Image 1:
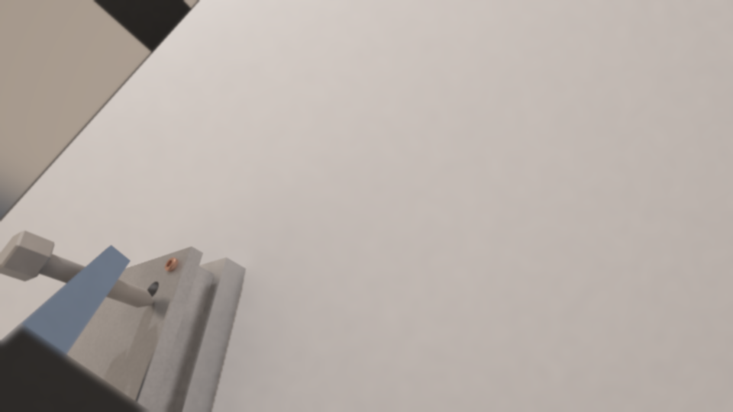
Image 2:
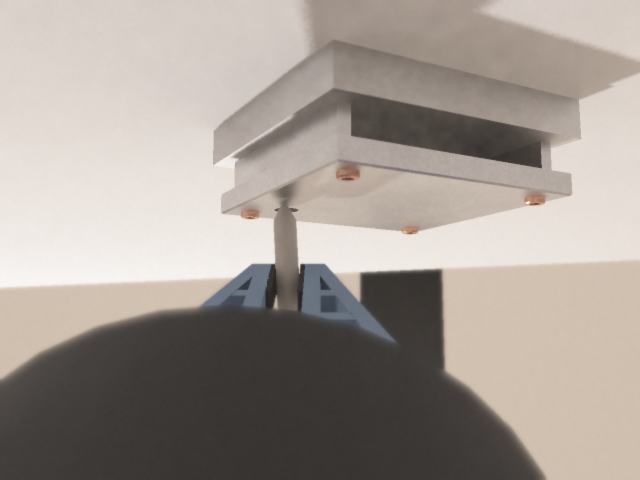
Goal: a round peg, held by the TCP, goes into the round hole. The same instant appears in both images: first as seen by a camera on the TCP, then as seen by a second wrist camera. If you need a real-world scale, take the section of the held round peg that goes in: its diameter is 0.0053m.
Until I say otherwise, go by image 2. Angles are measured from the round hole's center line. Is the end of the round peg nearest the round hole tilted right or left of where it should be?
left

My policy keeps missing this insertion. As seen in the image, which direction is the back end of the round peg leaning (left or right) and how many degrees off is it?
Right, 3.2 degrees
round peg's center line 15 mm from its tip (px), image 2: (287, 271)
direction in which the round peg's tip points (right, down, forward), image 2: [-0.05, -0.99, 0.15]
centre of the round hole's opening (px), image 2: (286, 210)
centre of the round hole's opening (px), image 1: (151, 290)

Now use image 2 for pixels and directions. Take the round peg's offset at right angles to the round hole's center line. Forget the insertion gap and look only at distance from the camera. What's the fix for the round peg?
Move it away from the camera.

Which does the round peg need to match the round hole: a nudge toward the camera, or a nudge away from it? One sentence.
It needs a nudge away from the camera.

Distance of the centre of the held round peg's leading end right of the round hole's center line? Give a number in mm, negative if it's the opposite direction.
-1

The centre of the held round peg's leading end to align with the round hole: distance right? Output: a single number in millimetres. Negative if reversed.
1
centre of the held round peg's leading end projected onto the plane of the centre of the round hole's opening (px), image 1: (152, 302)
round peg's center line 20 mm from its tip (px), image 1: (81, 276)
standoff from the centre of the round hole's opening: 0 mm
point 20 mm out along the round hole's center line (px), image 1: (87, 261)
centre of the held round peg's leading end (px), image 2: (284, 206)
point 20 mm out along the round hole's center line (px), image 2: (285, 294)
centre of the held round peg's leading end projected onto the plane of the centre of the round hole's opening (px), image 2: (284, 205)
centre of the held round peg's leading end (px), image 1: (151, 302)
